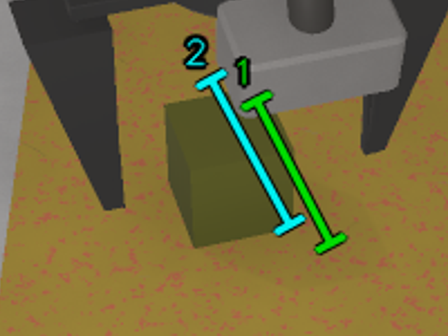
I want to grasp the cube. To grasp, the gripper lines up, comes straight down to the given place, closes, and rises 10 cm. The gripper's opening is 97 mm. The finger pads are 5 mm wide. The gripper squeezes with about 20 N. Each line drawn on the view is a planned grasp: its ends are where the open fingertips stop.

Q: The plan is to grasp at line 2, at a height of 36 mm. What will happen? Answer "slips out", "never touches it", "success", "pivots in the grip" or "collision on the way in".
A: success
